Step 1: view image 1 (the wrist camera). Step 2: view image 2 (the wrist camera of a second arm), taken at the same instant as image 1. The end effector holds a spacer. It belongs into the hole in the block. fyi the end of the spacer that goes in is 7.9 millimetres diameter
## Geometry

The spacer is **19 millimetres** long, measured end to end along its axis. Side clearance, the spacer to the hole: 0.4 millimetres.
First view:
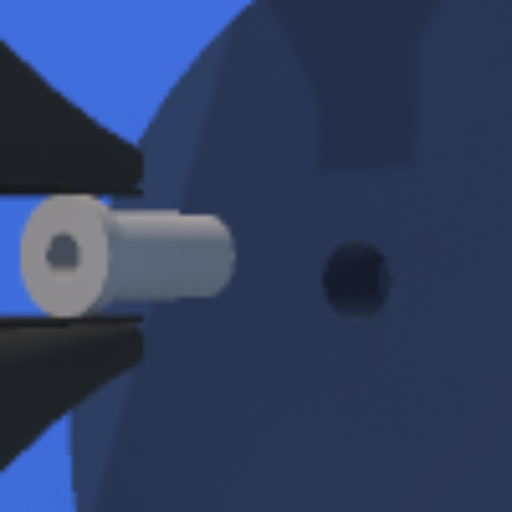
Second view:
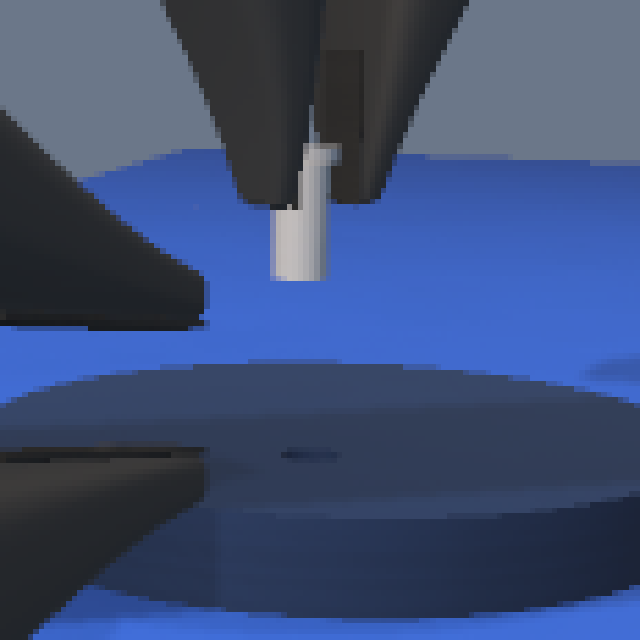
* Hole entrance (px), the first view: [356, 281]
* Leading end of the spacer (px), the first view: [201, 255]
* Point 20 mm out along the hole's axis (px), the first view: [242, 283]
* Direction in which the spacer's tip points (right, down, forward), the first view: [0.61, 0.00, 0.79]
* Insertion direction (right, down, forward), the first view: [0.61, 0.00, 0.79]
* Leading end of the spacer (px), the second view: [300, 277]
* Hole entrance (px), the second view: [310, 455]
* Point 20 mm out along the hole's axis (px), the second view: [314, 321]
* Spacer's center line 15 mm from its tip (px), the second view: [302, 172]
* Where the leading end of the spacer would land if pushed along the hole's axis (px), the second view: [295, 457]
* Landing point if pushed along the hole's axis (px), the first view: [358, 255]
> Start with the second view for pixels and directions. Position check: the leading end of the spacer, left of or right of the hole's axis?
Left
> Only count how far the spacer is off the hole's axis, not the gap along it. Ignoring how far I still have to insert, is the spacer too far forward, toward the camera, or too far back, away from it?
It's too far forward.
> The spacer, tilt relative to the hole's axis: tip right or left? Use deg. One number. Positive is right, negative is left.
0.0
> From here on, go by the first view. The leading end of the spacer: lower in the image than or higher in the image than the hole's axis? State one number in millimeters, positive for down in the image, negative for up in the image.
-2.7
